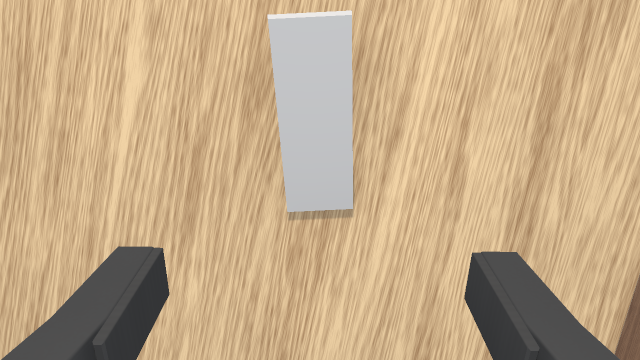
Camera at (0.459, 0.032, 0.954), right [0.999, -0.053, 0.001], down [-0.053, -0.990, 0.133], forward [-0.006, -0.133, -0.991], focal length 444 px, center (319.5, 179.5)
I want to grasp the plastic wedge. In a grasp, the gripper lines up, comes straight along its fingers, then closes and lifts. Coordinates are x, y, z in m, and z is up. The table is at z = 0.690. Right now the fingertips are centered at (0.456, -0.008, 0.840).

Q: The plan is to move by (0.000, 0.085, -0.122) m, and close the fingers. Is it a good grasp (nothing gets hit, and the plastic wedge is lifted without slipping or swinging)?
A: Yes

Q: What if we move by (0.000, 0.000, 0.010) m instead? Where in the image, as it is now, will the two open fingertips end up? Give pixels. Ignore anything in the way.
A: (153, 284) and (480, 289)

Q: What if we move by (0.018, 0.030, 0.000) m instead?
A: (225, 153) and (536, 157)

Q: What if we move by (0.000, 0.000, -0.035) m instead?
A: (202, 237) and (433, 241)

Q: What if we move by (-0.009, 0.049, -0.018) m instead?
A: (142, 91) and (416, 95)
